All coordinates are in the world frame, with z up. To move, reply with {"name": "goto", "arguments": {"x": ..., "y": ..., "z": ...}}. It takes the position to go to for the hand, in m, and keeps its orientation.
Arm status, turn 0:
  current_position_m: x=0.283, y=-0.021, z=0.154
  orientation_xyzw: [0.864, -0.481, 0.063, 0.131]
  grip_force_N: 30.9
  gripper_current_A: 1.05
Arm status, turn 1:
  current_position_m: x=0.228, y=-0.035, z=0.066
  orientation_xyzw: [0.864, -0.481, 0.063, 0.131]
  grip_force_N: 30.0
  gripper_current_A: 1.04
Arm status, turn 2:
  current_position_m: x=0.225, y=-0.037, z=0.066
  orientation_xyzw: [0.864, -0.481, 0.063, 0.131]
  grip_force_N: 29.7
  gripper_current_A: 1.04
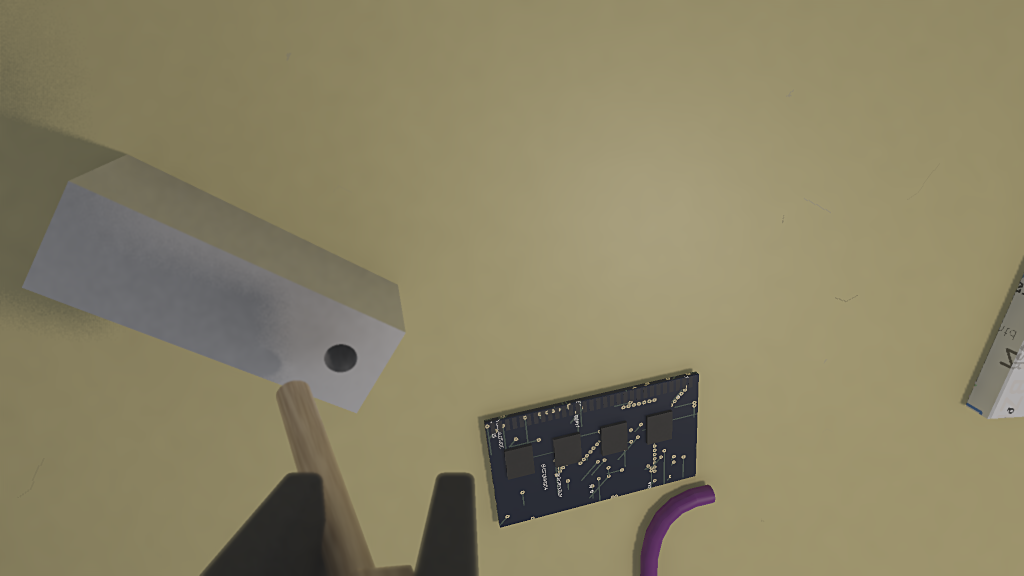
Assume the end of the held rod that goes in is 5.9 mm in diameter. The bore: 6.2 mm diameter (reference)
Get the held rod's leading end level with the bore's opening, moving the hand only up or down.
{"name": "goto", "arguments": {"x": 0.225, "y": -0.037, "z": 0.057}}
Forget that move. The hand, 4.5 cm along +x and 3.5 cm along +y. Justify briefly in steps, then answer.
Now at x=0.225, y=-0.037, z=0.066
Move by x=0.045, y=0.035, z=0.000
x: 0.225 + 0.045 = 0.270
y: -0.037 + 0.035 = -0.002
z: 0.066 + 0.000 = 0.066
Answer: {"name": "goto", "arguments": {"x": 0.270, "y": -0.002, "z": 0.066}}
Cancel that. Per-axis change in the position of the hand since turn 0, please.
x=-0.058, y=-0.016, z=-0.088
